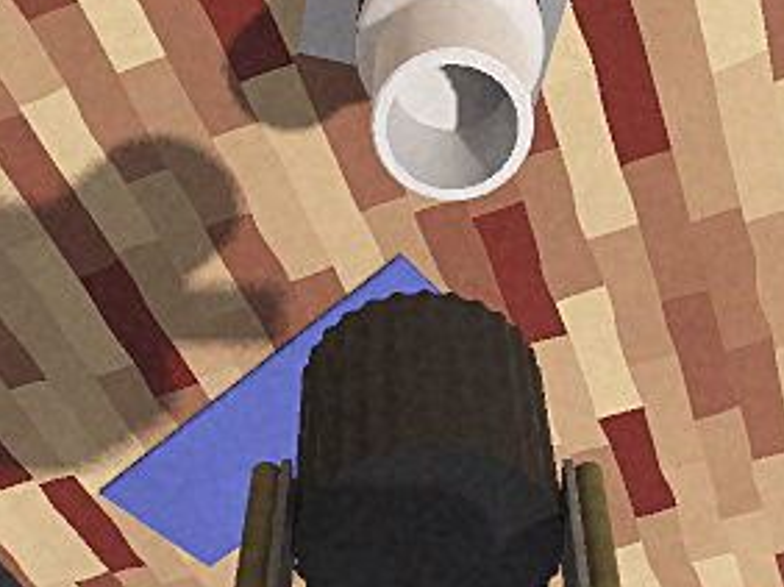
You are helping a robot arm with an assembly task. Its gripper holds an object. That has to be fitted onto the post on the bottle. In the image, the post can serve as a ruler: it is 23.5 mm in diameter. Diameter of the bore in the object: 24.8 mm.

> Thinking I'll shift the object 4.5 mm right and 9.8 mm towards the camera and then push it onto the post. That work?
Yes. It's already straight, so go ahead.
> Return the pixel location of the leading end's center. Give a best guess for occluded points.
[421, 391]
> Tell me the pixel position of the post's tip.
[452, 129]
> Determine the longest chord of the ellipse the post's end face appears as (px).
156 px
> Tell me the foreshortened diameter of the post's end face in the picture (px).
146 px
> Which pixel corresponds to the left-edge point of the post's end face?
[374, 130]
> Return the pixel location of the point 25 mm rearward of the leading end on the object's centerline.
[428, 536]
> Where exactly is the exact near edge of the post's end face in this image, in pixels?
[452, 52]
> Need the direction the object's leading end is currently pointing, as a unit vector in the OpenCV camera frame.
[-0.04, -0.71, 0.70]
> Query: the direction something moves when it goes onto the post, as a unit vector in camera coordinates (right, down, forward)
[-0.01, -0.72, 0.70]
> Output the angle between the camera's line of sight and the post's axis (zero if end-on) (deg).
27°
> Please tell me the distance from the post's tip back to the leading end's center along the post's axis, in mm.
47.9 mm
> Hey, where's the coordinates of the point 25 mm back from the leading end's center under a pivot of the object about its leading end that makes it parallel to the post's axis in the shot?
[421, 536]
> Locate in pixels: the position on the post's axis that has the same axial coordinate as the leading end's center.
[458, 325]
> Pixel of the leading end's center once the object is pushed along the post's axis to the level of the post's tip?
[422, 191]
